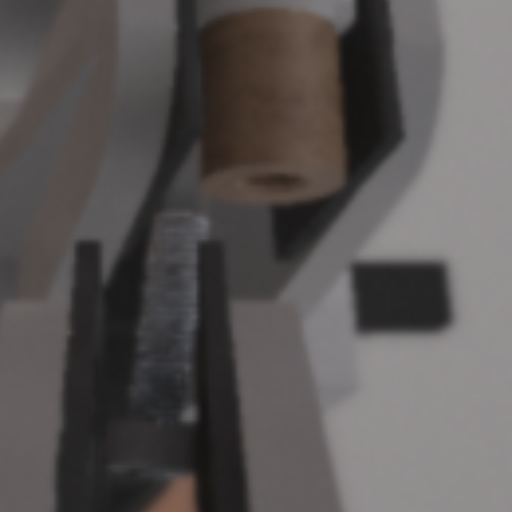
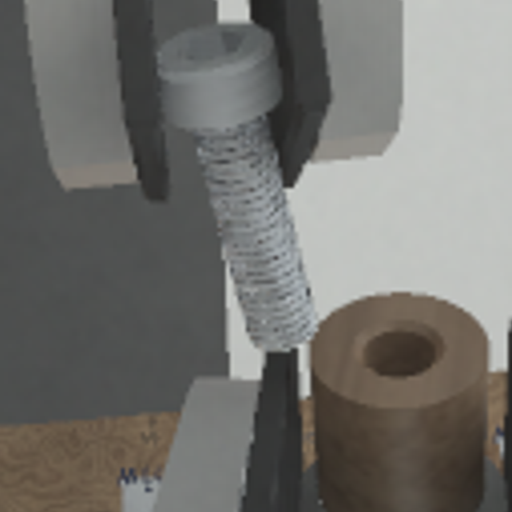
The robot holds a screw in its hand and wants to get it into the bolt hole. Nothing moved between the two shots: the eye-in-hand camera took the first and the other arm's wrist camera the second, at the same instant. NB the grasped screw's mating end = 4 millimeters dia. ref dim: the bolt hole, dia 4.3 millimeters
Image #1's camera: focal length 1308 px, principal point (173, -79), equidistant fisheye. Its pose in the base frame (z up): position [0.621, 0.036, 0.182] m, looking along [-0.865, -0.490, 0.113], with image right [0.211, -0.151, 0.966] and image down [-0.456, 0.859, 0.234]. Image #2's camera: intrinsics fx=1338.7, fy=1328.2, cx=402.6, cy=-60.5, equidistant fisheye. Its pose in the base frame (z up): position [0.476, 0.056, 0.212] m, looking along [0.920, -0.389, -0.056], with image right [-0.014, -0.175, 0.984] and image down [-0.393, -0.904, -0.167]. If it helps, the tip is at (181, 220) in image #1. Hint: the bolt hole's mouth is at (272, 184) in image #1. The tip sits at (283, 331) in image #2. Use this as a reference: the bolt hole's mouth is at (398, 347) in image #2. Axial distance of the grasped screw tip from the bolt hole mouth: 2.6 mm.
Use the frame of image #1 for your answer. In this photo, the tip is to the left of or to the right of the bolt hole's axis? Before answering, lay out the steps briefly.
Tip at (181, 220), bolt hole at (272, 184)
Gap along the axis ≈ 2.6 mm
Pushed straight in, it lands at (181, 186)
Its miss has a component of 91.6 px to the left
Scale that way ≈ 14.08 px/mm
Offset = 91.6 / 14.08 = 6.5 mm
So: Left
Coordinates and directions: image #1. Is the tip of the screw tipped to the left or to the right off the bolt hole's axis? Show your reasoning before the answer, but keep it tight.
Tip at (181, 220)
10 mm back along its center line: (163, 357)
If it were straight, that would be at (183, 360)
The difference has a component of 19.5 px to the left
At about 14.7 px/mm, that's 19.5 / 14.7 = 1.3 mm
Its tail end leans asin(1.3 / 10) = 7° that way, so its tip points to the right
So: Right
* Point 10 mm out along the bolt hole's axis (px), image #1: (277, 322)
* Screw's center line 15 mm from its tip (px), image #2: (223, 99)
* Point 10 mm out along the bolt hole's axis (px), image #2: (396, 206)
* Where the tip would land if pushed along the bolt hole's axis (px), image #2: (286, 364)
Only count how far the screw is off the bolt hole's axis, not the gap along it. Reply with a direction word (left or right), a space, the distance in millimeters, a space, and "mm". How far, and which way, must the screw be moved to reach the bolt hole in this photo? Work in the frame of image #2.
right 6.4 mm
